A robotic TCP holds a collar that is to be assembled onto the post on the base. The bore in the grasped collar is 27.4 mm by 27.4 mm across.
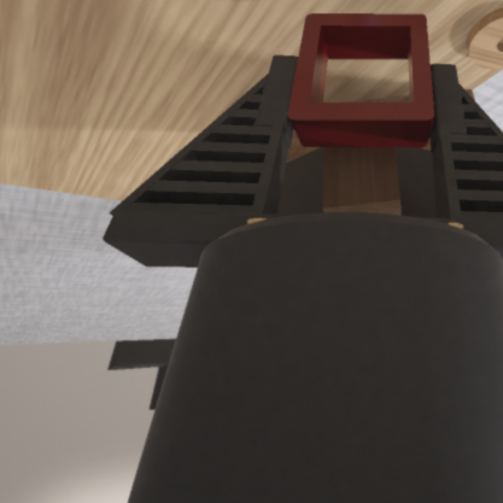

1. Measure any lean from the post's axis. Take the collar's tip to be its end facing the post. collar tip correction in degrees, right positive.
2

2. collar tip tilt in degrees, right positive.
-2

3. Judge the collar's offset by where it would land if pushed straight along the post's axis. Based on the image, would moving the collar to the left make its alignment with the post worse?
No

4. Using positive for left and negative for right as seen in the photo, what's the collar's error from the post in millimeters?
-6.2 mm

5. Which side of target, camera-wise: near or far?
Far.

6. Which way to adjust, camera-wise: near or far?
Near.

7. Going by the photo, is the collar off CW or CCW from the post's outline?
It's off 5° CW.

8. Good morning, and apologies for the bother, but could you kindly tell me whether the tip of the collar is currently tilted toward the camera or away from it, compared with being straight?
Away

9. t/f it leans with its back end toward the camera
true
